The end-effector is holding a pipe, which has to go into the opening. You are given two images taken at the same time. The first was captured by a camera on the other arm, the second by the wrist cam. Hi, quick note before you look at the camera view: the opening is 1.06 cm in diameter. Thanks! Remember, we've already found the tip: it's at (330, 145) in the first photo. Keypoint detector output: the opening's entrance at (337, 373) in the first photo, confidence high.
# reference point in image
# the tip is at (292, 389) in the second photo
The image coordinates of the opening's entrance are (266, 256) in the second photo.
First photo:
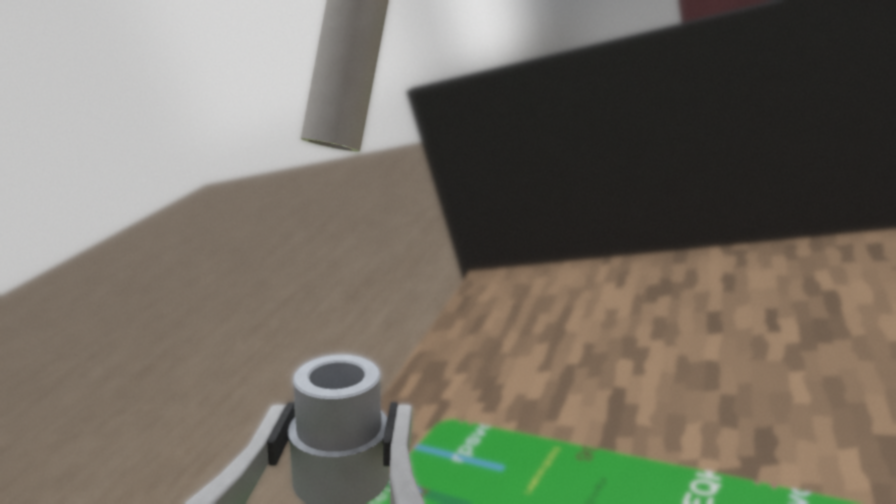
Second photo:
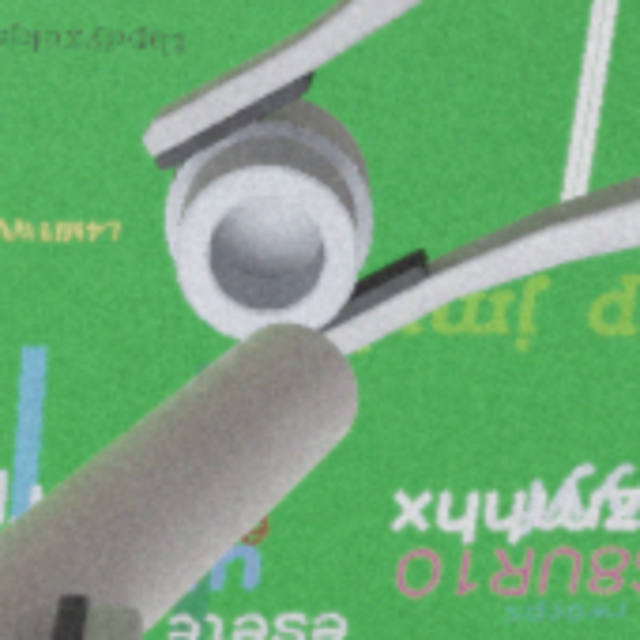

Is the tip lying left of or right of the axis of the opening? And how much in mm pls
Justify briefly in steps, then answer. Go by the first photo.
Tip at (330, 145), opening at (337, 373)
Gap along the axis ≈ 45.0 mm
Pushed straight in, it lands at (339, 384)
Its miss has a component of 2.5 px right
Scale that way ≈ 5.32 px/mm
Offset = 2.5 / 5.32 = 0.5 mm
=> 0.5 mm right

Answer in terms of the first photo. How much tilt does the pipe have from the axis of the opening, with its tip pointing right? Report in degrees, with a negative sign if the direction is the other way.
-13

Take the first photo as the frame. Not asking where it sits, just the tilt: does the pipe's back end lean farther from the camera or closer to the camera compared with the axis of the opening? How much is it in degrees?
16 deg farther

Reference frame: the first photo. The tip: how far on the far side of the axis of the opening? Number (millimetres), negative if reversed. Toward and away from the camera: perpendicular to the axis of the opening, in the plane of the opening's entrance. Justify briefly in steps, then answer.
The first photo: tip at (330, 145), opening at (337, 373)
The second photo: tip at (292, 389), opening at (266, 256)
Let g be the gap along the axis, d the offset away from the first photo's camera, and s the offset to the right in the first photo
s ≈ 0.5 mm
In the first photo it looks 37.3 mm out along the axis: 0.87 g + 0.49 d = 37.3
In the second photo it looks 2.5 mm across the axis (right is positive): -0.71 d - 0.7 s = 2.5
Solving: g = 45.1 mm, d = -4.0 mm
=> -4.0
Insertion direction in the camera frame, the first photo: [-0.02, 0.94, 0.33]
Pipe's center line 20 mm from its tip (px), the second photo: (184, 484)
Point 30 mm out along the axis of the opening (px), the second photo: (260, 361)
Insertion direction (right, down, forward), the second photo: [0.04, -0.18, 0.98]
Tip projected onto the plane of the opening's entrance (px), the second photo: (296, 225)

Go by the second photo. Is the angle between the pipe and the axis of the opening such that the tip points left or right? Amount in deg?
20 deg right

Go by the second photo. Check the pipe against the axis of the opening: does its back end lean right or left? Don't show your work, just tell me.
Left
